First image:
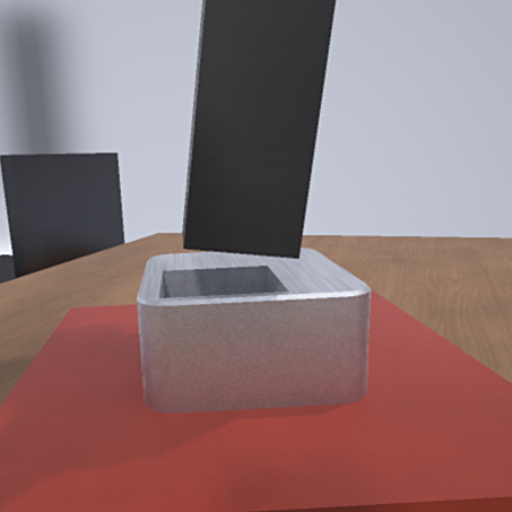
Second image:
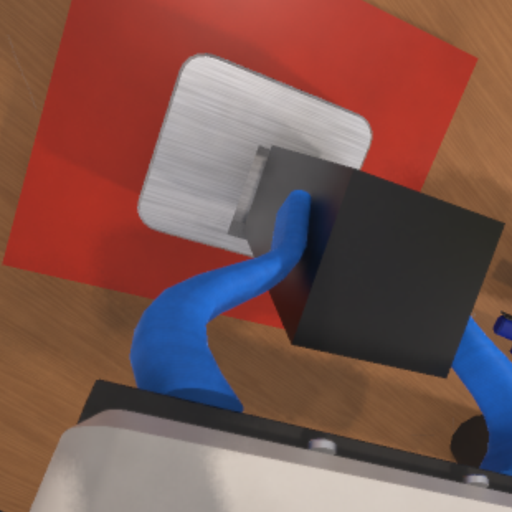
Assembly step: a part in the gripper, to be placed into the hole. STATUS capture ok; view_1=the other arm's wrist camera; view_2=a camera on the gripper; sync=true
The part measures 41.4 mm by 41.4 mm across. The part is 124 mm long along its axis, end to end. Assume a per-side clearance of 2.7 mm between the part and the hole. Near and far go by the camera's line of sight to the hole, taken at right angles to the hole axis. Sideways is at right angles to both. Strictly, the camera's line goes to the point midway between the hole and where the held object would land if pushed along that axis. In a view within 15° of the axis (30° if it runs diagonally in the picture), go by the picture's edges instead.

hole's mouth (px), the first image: [219, 280]
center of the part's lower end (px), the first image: [235, 244]
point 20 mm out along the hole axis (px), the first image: [217, 230]
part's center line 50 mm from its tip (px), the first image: [250, 111]
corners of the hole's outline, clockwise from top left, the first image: [162, 270], [267, 265], [289, 291], [159, 298]
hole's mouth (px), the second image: [288, 205]
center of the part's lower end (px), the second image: [299, 201]
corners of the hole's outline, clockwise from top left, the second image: [258, 145], [347, 177], [314, 259], [226, 234]
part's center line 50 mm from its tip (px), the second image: [325, 221]
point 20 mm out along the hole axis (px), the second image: [293, 217]
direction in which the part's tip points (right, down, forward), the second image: [-0.30, -0.17, 0.94]
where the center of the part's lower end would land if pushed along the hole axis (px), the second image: [295, 193]
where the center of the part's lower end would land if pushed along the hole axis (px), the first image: [236, 280]
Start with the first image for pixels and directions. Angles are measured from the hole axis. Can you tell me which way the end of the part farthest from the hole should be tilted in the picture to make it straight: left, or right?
Left
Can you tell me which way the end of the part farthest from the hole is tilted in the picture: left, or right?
Right
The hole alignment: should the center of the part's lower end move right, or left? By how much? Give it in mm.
left, 6.8 mm
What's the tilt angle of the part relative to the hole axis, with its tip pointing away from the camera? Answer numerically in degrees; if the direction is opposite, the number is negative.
-1
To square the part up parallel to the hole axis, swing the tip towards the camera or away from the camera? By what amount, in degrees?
away, 1°
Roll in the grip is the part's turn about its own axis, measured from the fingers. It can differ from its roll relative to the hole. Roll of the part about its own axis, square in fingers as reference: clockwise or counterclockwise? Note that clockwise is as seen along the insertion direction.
counterclockwise
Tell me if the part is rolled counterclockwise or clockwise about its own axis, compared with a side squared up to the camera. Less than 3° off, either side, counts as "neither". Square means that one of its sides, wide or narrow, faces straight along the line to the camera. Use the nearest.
counterclockwise
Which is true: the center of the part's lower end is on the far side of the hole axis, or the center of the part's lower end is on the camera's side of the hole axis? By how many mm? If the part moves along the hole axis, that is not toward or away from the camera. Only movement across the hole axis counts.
camera's side, 0.7 mm
